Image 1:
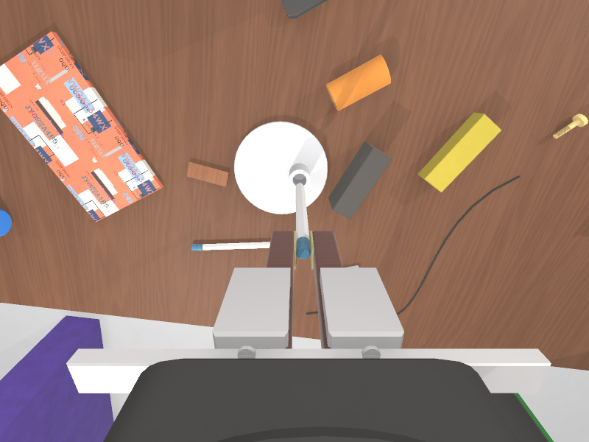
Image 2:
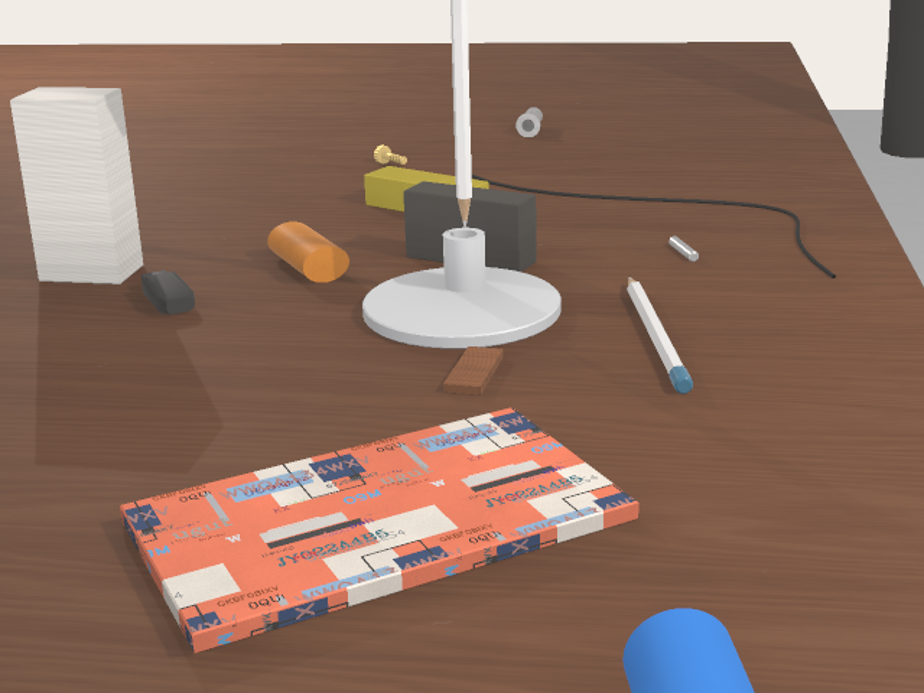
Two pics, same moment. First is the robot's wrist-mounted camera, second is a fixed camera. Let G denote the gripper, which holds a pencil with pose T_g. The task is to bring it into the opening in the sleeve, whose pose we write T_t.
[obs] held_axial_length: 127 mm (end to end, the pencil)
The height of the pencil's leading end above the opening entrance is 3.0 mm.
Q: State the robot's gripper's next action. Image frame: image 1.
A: It's lined up and straight, so slide it straight in.

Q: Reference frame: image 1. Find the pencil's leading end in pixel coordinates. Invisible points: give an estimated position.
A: (299, 182)

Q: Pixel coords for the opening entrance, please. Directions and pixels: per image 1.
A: (299, 180)

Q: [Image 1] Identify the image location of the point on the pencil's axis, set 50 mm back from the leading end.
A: (300, 201)

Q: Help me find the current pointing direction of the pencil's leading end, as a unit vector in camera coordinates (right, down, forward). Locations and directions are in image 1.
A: [-0.01, -0.40, 0.91]

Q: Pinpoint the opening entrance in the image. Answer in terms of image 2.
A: (463, 233)

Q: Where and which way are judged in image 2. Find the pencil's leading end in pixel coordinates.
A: (465, 227)

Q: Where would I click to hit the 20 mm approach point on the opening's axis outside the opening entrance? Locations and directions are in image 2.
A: (462, 192)

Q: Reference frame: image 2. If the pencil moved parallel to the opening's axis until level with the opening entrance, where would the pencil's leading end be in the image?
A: (465, 233)

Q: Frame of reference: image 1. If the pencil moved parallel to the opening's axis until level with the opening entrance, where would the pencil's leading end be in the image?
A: (299, 181)

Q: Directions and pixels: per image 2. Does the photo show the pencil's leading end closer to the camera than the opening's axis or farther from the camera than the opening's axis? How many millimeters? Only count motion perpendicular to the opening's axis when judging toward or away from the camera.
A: 0.0 mm
